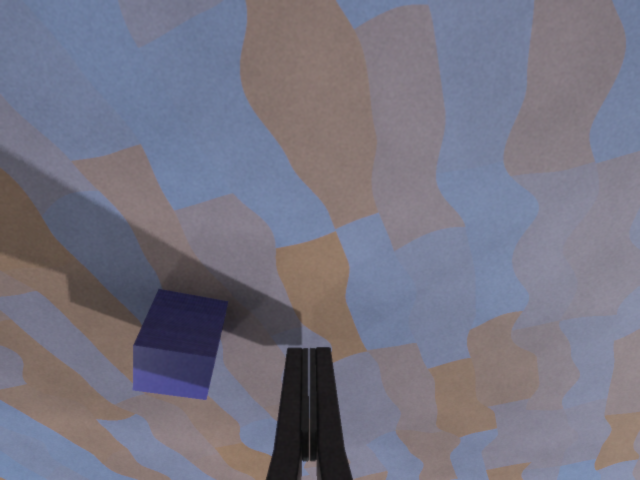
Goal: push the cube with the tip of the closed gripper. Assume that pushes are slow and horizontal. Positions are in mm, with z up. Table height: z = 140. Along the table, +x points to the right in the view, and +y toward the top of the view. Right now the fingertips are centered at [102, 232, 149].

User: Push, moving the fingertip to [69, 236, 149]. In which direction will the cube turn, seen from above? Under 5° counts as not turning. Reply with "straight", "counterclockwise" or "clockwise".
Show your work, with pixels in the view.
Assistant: The push goes from [308, 363] to [199, 357].
In the view, it goes mostly left.
The center of mass is at [182, 344]. Projected to the push's height, it's at [183, 340].
The push's line passes below the center of mass.
Pushing left, below the center of mass, turns it clockwise.
Answer: clockwise
